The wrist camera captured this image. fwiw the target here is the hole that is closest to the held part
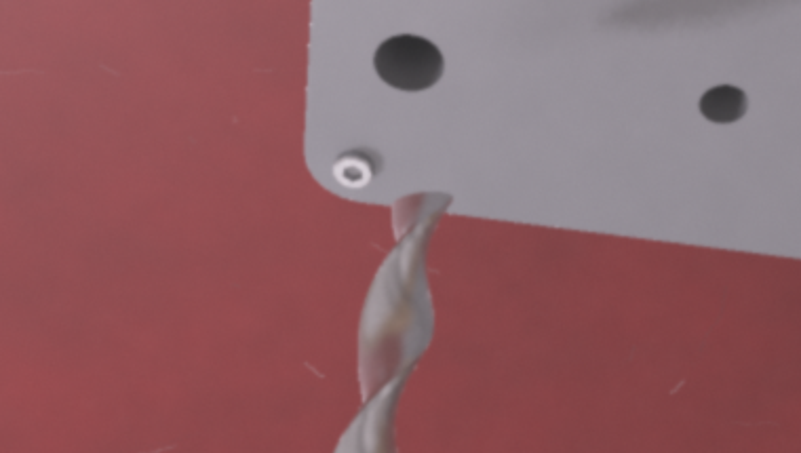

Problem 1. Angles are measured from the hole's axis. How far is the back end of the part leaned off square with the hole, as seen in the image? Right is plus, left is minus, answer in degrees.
-2.1°
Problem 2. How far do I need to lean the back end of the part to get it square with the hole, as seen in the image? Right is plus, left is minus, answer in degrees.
2.1°
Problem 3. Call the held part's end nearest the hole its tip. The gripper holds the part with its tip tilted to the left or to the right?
The tip is tilted to the right.
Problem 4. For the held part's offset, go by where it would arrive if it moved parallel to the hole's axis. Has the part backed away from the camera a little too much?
Yes
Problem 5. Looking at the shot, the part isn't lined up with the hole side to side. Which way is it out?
Right
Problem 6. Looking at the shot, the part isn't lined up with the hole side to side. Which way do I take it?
Left
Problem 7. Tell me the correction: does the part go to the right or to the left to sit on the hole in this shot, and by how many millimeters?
To the left, 3.5 millimeters
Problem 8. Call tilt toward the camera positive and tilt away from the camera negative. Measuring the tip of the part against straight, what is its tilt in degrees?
+10.6°
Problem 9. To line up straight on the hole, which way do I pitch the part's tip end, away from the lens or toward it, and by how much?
Away from the lens, 10.6°
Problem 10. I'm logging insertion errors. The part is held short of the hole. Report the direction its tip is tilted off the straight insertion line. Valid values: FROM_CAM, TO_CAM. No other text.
TO_CAM
